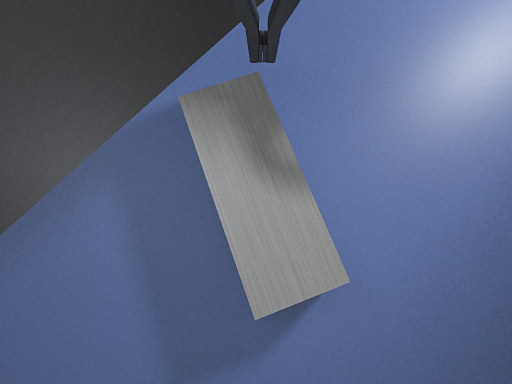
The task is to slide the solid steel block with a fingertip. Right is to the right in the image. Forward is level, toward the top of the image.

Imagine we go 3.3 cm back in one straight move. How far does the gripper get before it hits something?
About 1.5 cm
